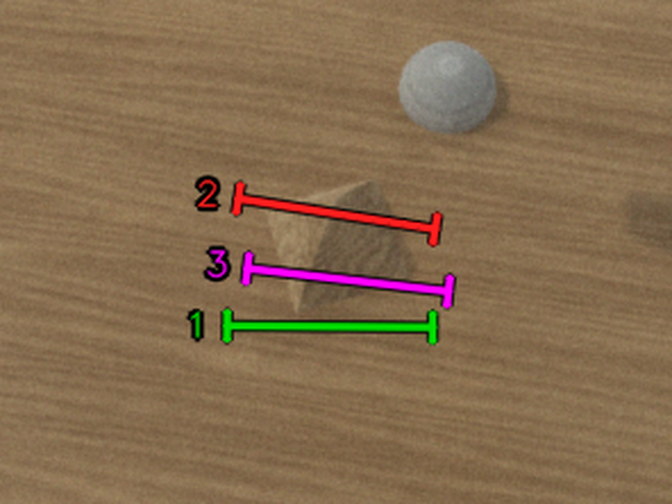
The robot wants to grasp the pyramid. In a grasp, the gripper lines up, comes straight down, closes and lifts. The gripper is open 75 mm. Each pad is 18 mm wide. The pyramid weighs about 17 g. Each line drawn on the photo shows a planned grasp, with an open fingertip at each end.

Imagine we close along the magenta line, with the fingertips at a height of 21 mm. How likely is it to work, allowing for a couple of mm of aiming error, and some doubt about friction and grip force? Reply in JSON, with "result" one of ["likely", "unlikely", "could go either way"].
{"result": "unlikely"}
